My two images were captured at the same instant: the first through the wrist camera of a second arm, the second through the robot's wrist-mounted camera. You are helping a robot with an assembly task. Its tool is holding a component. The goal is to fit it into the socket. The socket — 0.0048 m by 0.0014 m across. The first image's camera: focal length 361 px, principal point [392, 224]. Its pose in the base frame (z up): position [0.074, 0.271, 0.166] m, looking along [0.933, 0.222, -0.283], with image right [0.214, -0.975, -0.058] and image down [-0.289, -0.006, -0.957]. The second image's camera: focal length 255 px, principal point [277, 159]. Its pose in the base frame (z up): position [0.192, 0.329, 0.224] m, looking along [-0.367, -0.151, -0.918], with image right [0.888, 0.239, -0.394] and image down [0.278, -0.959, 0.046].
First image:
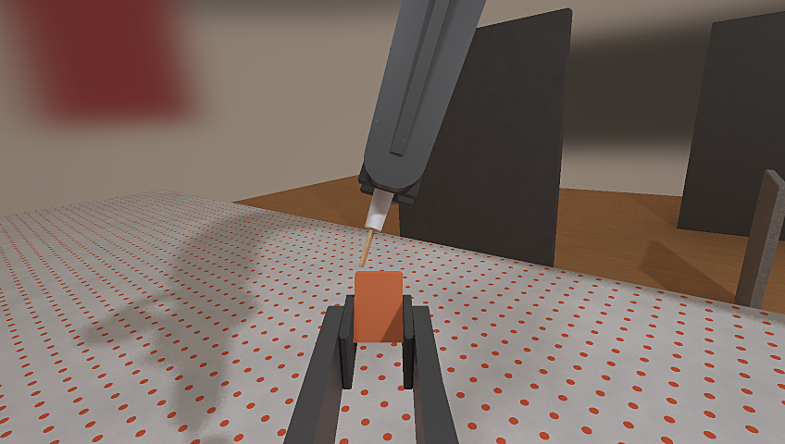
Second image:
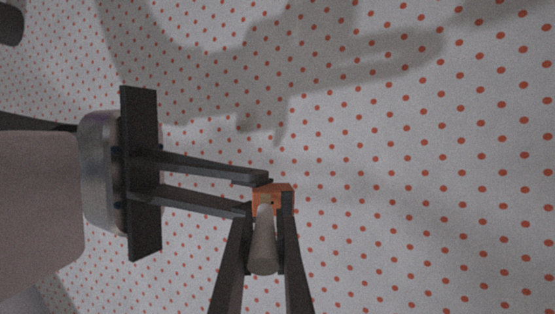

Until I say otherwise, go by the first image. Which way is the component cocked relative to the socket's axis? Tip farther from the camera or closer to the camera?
farther
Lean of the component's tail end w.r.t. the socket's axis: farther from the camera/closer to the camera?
closer
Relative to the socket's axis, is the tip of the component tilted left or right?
left
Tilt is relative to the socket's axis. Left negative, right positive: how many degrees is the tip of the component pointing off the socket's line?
-16°
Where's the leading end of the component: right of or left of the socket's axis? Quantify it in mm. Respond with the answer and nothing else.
4.1 mm left
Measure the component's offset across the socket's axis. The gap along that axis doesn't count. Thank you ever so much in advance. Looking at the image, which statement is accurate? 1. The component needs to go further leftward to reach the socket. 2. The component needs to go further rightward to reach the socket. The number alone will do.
2
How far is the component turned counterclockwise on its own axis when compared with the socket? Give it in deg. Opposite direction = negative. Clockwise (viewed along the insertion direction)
-4
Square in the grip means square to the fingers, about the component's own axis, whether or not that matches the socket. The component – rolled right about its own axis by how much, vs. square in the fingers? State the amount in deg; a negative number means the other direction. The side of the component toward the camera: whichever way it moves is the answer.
-6
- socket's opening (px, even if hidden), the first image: [377, 273]
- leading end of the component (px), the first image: [361, 267]
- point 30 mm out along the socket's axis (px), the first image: [378, 160]
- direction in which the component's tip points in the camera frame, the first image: [-0.28, 0.95, -0.14]
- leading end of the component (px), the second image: [265, 194]
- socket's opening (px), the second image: [268, 202]
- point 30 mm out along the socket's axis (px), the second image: [274, 231]
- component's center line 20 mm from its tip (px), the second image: [264, 225]
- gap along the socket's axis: 1.4 mm
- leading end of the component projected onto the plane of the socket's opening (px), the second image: [265, 193]
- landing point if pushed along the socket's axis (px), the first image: [360, 272]
